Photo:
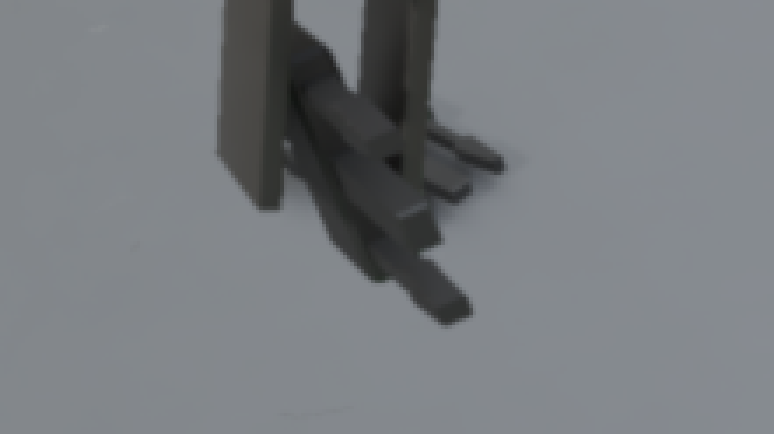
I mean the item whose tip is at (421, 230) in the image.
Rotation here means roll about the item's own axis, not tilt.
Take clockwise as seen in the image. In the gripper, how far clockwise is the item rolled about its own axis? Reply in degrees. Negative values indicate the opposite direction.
-25
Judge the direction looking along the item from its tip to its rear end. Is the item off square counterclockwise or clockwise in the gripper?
Counterclockwise
